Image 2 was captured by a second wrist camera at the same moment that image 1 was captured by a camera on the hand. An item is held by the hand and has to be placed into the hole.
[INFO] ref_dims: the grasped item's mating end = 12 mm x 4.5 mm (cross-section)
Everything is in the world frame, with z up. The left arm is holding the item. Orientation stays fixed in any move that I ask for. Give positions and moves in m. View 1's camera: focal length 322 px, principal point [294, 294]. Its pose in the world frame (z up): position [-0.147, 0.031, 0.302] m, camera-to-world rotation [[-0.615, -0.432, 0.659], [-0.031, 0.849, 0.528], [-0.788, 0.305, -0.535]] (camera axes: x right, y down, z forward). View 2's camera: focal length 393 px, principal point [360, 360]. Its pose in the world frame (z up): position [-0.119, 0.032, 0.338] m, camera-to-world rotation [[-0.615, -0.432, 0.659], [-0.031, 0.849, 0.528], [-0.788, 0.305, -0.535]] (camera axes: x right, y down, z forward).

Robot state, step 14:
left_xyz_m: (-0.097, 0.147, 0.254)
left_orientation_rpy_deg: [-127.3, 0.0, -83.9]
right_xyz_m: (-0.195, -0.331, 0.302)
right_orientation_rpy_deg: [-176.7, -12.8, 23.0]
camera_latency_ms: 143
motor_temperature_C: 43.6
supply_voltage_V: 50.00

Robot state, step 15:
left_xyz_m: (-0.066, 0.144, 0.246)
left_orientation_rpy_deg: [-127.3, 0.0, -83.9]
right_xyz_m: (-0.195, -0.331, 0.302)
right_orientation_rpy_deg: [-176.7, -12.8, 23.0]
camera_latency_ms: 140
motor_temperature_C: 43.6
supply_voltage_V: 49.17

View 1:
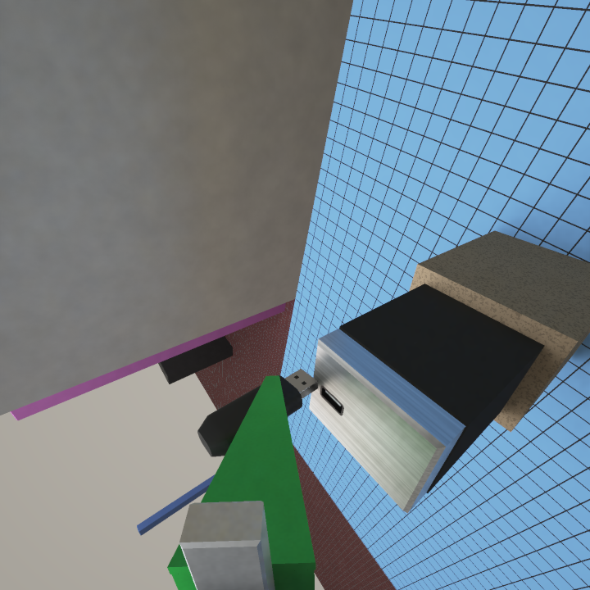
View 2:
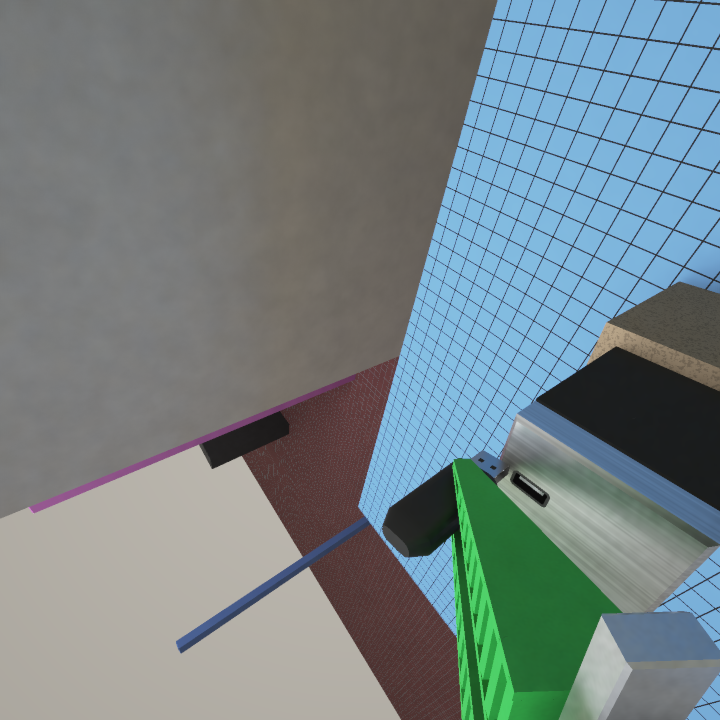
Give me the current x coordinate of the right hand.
-0.195
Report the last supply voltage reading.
49.17 V
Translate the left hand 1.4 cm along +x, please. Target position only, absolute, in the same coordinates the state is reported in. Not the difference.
(-0.052, 0.144, 0.246)
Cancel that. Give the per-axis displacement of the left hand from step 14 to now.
(0.031, -0.003, -0.008)
